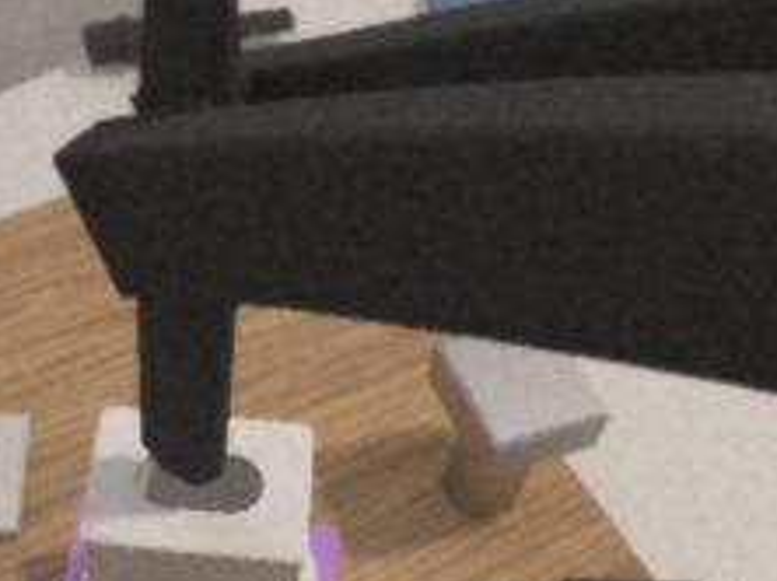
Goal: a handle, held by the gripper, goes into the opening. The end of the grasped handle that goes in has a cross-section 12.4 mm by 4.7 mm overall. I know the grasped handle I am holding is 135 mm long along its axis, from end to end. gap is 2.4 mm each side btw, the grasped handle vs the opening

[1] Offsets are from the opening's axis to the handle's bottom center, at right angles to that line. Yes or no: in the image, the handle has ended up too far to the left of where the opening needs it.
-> Yes
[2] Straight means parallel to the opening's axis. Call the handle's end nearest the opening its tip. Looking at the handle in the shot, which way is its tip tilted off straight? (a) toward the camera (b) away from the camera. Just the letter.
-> a
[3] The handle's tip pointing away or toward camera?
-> toward
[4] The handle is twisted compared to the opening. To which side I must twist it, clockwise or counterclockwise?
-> Counterclockwise
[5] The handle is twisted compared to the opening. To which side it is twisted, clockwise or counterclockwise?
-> Clockwise
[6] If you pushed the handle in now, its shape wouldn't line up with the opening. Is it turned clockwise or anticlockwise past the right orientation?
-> It's turned clockwise past it.
